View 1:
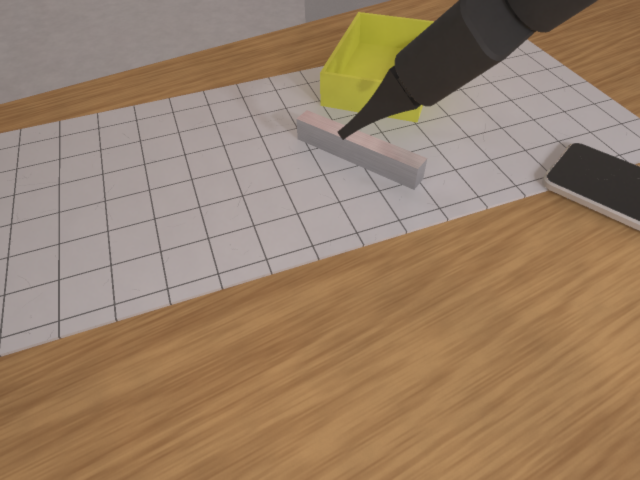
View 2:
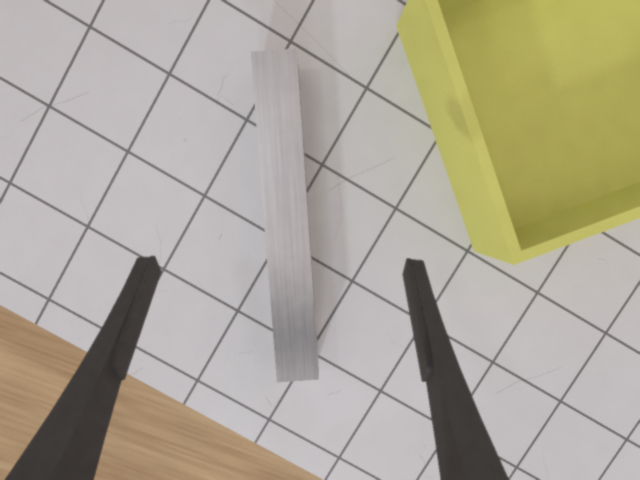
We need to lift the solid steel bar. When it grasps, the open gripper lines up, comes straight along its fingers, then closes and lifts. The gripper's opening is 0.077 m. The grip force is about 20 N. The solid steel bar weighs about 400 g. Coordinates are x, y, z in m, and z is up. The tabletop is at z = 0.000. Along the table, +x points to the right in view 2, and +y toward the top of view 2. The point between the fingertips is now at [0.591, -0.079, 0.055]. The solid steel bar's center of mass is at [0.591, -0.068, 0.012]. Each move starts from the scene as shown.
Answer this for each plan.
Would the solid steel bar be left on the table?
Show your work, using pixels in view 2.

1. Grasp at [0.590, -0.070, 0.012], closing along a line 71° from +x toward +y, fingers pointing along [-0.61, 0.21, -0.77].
Open fingertips: [258, 310] and [318, 136]
Their height above the table: 0.012 m
Way in: a finger hits the solid steel bar at [288, 333].
Answer: Yes

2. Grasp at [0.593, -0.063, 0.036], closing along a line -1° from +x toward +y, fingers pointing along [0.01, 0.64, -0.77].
Open fingertips: [183, 211] and [399, 213]
Their height above the table: 0.036 m
Way in: clear.
Between the pads: nothing. They close 0.012 m short of it.
Answer: Yes

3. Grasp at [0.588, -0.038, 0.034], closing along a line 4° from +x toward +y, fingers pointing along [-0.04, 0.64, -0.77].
Open fingertips: [168, 148] and [384, 134]
Their height above the table: 0.034 m
Way in: clear.
Between the pads: nothing. They close 0.010 m short of it.
Answer: Yes
